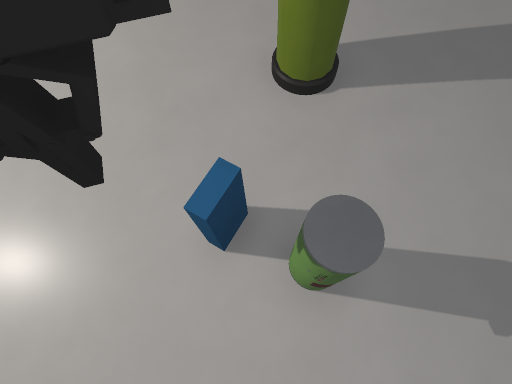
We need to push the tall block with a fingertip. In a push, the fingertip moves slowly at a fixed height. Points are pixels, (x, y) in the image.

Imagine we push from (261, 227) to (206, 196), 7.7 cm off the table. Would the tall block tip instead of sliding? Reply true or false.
true
